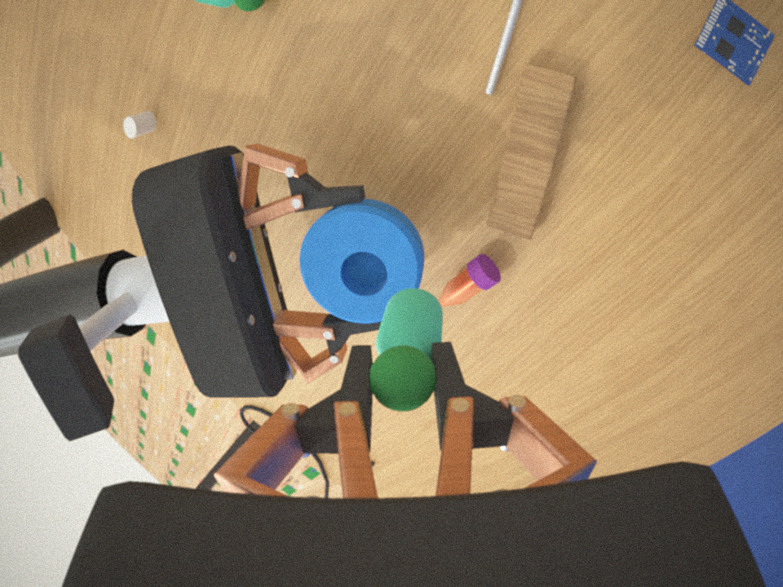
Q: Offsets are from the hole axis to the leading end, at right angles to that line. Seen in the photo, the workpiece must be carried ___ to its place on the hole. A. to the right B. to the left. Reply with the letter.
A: B
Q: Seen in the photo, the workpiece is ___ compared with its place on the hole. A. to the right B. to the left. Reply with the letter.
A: A
